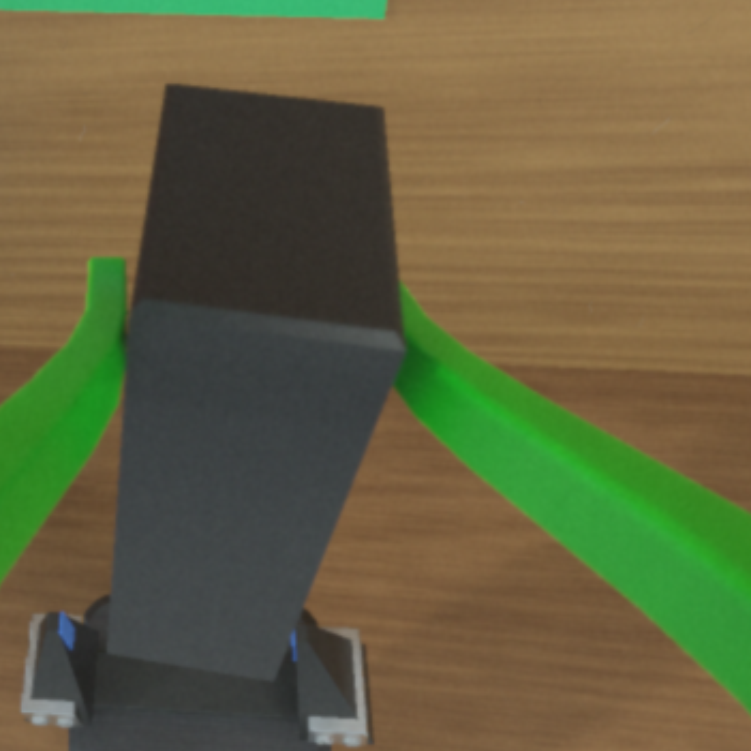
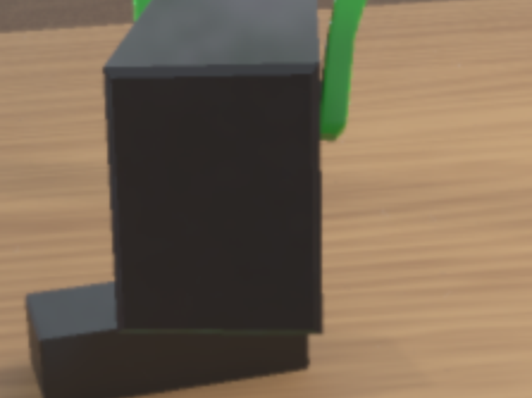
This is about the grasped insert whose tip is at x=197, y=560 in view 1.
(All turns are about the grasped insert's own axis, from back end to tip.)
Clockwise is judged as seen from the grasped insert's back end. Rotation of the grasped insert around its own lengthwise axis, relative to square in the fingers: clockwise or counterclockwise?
Clockwise

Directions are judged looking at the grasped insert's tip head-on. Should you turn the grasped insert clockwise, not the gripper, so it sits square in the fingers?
Yes

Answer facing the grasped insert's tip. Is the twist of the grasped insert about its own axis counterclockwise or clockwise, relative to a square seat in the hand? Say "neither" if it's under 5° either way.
Counterclockwise

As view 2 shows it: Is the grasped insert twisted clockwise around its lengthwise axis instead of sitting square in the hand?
No
